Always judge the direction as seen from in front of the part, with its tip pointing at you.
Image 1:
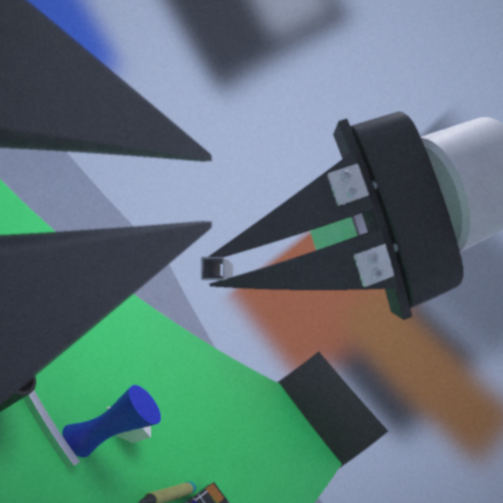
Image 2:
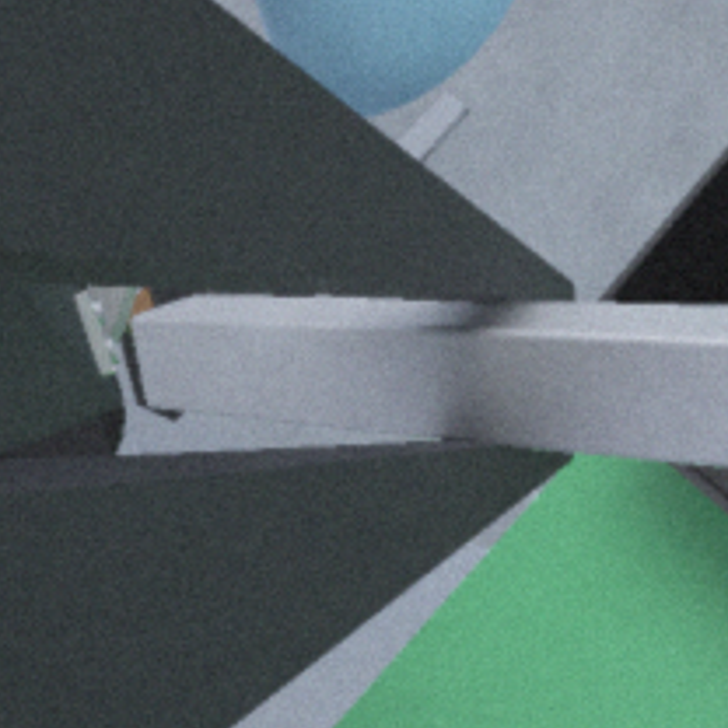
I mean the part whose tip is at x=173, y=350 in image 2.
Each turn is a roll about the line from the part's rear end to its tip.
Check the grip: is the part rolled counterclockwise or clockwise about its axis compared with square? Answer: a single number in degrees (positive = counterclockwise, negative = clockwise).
-17
